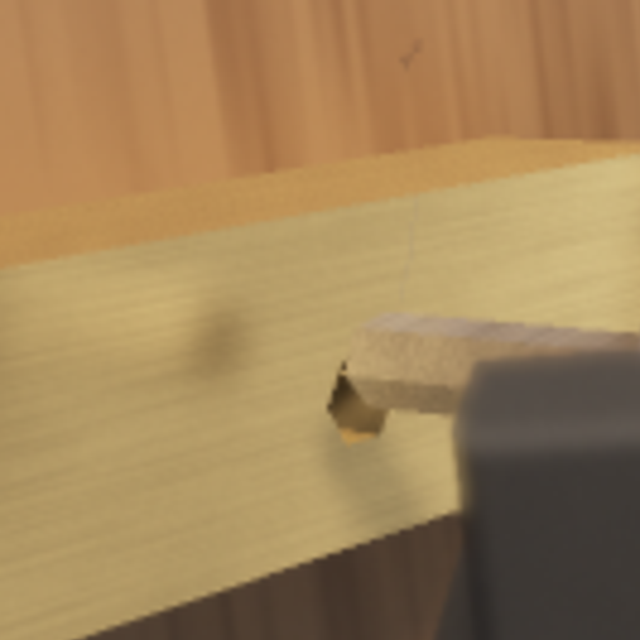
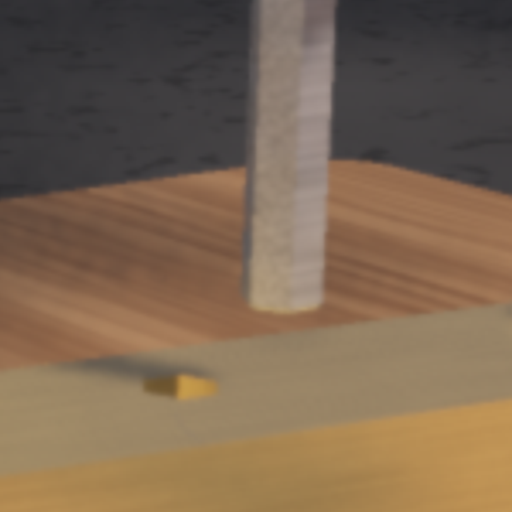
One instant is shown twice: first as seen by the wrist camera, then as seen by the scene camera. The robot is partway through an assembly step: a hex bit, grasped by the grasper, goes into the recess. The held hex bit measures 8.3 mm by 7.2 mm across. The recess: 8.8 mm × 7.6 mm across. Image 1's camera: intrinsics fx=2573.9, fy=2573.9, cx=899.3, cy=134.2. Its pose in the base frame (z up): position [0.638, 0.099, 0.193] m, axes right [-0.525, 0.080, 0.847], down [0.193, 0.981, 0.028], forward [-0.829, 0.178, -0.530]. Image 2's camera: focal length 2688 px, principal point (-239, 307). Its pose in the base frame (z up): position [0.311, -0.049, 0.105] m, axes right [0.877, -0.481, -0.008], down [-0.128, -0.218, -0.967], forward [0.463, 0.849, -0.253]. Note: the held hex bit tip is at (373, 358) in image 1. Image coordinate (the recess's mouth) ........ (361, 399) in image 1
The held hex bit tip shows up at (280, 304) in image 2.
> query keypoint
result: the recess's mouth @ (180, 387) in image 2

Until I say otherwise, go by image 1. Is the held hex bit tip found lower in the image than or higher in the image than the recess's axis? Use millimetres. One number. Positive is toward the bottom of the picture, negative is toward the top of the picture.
-4
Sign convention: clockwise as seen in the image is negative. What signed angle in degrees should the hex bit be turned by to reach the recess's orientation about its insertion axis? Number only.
-9
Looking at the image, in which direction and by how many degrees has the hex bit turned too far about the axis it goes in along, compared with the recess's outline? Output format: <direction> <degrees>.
counterclockwise 9
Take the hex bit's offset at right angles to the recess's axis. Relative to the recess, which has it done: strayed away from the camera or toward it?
toward
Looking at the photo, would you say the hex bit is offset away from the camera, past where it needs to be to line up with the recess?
No
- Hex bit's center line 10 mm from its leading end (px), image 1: (461, 367)
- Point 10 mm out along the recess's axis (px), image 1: (444, 408)
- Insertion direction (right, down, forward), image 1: [-0.85, -0.03, 0.53]
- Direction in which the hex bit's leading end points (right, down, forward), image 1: [-0.85, -0.03, 0.53]
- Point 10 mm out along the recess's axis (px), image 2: (183, 291)
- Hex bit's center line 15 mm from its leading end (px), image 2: (286, 157)
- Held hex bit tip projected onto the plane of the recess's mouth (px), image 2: (277, 392)
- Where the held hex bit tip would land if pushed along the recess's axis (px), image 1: (296, 351)
